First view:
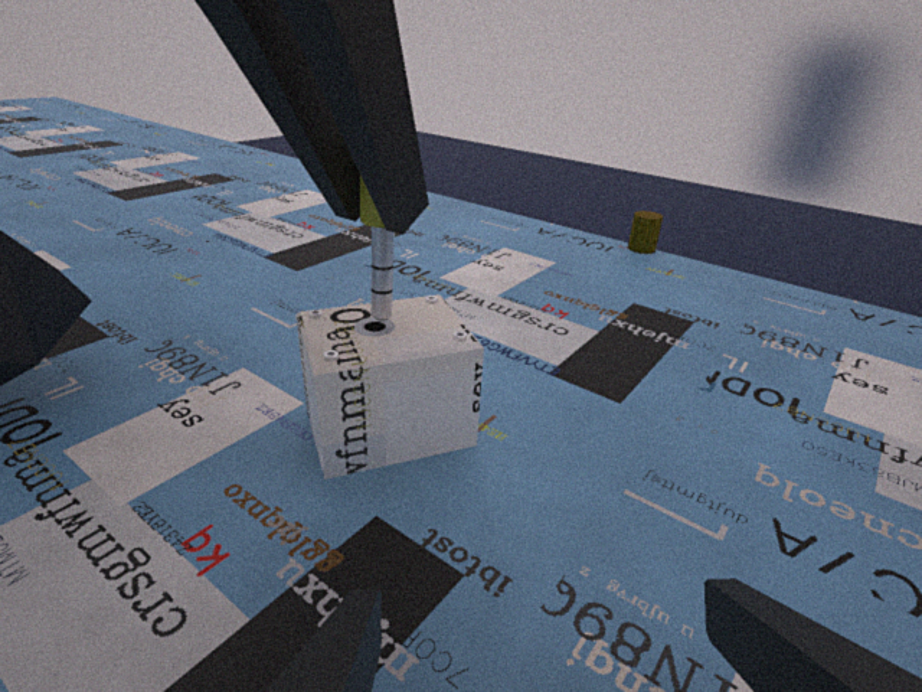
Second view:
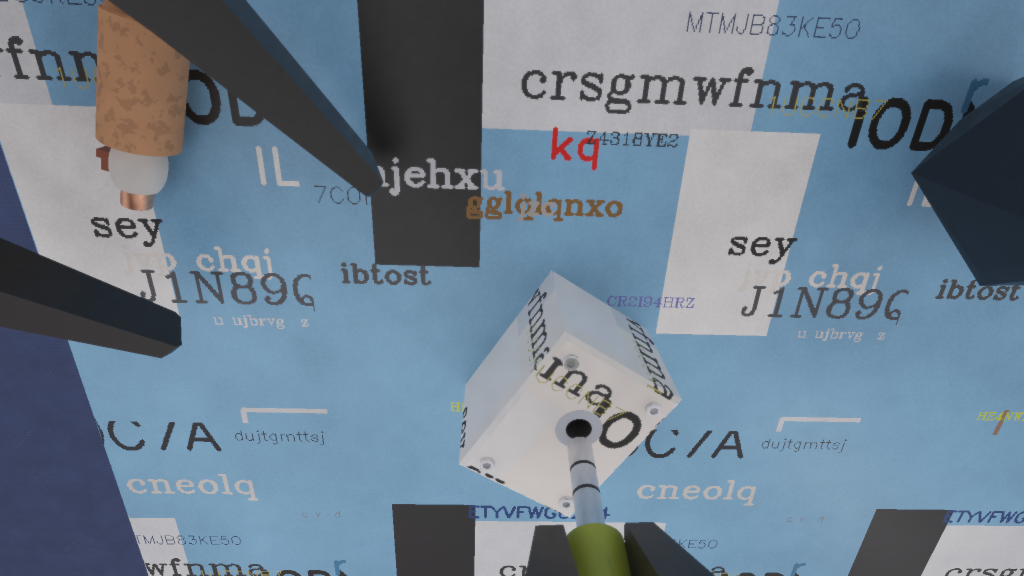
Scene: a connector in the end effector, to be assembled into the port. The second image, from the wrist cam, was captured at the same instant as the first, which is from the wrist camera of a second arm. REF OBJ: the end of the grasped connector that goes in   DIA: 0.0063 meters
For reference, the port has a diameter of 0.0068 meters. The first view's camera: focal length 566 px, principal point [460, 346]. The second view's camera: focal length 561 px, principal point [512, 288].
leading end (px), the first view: [381, 317]
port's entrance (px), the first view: [374, 326]
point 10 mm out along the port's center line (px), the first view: [373, 296]
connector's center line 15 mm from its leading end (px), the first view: [382, 271]
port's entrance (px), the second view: [578, 429]
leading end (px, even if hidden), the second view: [579, 443]
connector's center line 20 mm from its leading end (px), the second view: [588, 505]
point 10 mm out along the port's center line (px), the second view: [584, 456]
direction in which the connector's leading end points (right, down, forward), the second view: [0.00, -0.46, 0.89]
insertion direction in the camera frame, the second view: [-0.02, -0.43, 0.90]
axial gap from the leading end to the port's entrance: 2 mm
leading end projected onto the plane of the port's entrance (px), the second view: [578, 438]
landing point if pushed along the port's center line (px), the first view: [381, 323]
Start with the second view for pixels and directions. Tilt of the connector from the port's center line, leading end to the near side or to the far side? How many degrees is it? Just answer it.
1° to the near side
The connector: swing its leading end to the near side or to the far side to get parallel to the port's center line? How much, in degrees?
1° to the far side
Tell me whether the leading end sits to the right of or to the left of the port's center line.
left
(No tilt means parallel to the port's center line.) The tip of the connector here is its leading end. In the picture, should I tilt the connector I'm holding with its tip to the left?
Yes
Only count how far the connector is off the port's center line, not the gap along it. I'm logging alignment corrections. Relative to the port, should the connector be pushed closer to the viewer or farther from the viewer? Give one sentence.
It should be pushed closer to the viewer.
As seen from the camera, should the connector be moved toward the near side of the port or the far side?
near
